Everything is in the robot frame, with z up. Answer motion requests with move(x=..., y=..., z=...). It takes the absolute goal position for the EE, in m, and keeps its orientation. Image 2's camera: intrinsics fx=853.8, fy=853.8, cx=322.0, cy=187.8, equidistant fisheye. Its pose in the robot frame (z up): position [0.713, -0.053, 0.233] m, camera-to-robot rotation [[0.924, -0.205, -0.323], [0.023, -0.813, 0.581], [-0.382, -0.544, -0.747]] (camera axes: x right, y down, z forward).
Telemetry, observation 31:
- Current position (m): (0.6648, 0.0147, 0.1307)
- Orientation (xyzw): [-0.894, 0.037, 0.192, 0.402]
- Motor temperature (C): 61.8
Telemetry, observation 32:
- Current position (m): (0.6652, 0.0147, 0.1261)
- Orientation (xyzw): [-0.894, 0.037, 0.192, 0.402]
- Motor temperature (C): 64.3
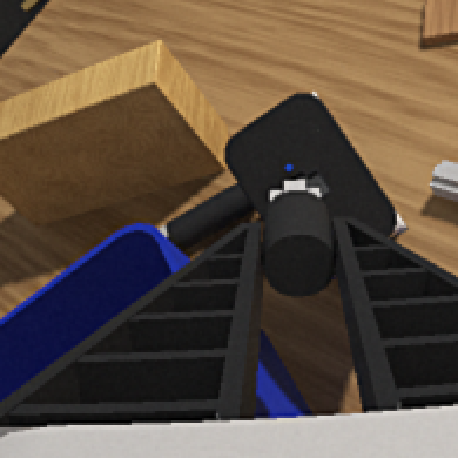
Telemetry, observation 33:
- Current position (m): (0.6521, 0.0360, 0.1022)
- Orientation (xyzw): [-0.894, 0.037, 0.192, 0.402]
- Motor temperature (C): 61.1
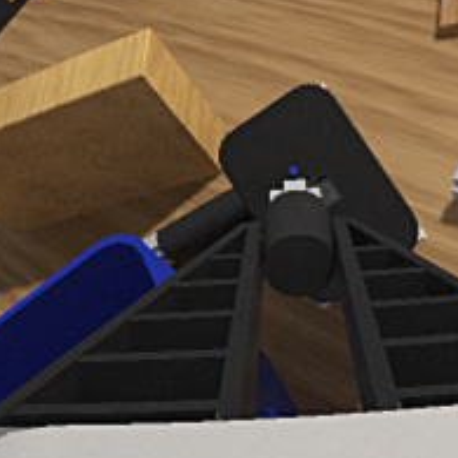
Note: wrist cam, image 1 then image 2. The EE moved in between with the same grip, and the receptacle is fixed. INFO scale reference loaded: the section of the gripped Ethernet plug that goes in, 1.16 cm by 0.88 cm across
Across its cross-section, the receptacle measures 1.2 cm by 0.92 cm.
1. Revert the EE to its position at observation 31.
move(x=0.6648, y=0.0147, z=0.1307)

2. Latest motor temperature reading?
61.1 C

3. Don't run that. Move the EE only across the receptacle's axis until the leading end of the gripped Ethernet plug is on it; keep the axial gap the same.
move(x=0.6556, y=0.0370, z=0.1016)
